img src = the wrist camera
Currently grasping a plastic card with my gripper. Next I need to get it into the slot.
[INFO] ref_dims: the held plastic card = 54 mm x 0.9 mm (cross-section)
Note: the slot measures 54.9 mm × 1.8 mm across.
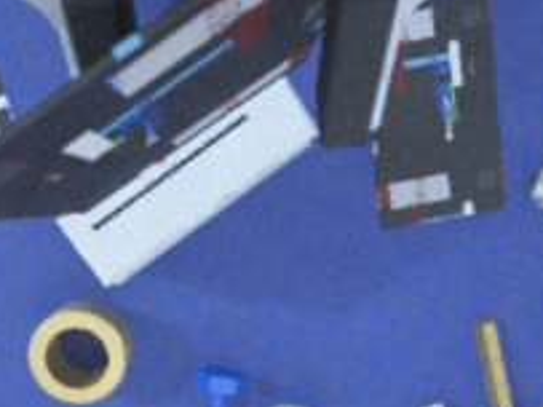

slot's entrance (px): [169, 173]
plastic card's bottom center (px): [192, 137]
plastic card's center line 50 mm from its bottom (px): [170, 103]
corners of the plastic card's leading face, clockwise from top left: [89, 206], [297, 61], [300, 65], [92, 209]
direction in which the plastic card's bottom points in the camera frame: [-0.01, -0.25, 0.97]
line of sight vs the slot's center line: 3°
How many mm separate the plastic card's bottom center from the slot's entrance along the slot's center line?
Can't tell exactly from nearly end-on: roughly 46 to 68 mm. A look from the side would help.
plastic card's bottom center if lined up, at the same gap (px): [160, 160]
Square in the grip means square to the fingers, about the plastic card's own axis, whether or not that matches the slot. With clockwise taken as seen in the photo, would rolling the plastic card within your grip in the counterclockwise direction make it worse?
Yes
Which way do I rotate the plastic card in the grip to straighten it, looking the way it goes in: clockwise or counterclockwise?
clockwise
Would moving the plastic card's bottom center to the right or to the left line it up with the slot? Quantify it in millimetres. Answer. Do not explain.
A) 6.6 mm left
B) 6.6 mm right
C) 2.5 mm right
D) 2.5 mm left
A
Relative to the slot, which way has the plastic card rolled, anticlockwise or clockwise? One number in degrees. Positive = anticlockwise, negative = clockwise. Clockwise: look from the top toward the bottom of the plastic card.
-2
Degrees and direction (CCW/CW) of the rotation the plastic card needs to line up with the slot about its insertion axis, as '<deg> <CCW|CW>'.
2 CCW
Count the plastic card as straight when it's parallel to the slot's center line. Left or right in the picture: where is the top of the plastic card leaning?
Left
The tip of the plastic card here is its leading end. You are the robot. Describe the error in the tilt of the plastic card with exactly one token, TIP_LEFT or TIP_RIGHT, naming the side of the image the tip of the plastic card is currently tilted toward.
TIP_RIGHT
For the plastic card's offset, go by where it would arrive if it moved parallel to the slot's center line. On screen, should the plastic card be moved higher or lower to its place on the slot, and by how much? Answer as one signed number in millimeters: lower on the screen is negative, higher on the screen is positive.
-4.6 mm
